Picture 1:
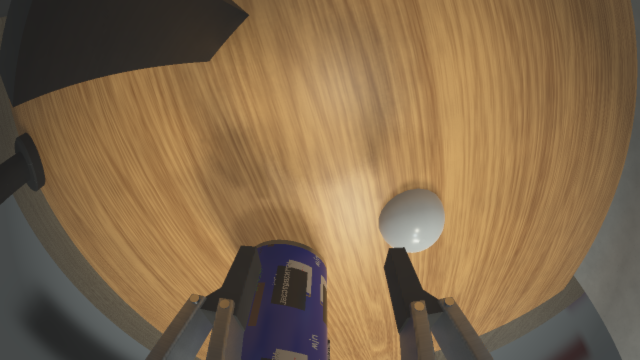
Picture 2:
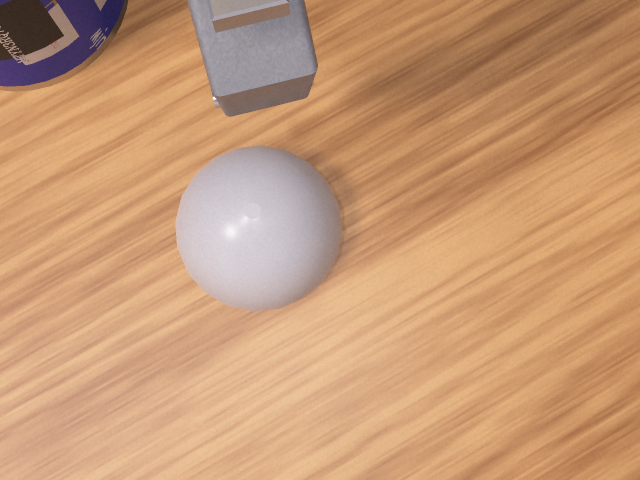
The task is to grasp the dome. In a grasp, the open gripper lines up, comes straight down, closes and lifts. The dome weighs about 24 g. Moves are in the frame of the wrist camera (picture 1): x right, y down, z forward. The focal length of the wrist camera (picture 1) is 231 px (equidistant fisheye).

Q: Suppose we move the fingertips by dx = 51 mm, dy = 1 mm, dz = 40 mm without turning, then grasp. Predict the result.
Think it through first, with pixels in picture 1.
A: Open fingertips: [344, 241] and [433, 237]
Their height above the table: 14 mm
Way in: a finger hits the dome at [439, 235].
Answer: A finger hits the dome on the way in.

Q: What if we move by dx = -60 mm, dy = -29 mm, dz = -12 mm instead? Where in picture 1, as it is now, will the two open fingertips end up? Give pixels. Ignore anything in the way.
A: [156, 205] and [272, 211]

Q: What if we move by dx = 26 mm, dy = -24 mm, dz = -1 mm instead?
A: [303, 215] and [430, 214]
